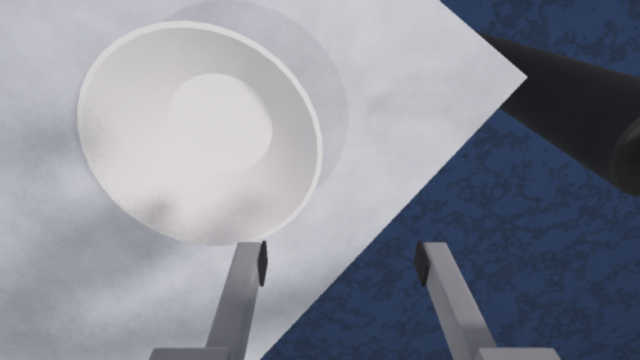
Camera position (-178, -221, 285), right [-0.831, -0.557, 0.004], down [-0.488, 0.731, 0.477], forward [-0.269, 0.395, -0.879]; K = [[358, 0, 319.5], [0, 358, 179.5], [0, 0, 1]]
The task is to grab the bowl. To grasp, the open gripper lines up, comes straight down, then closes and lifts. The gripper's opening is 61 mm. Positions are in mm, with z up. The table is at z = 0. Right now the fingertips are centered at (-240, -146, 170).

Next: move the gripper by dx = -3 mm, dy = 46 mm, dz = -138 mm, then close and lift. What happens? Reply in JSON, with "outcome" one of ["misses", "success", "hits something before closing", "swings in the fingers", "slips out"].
{"outcome": "swings in the fingers"}

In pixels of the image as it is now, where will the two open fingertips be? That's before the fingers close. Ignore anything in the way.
(263, 178) and (339, 179)

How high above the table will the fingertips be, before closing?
32 mm

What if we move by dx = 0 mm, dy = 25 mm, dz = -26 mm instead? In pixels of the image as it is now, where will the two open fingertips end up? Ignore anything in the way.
(249, 250) and (370, 250)

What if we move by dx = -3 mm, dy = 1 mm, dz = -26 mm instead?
(278, 220) and (405, 221)
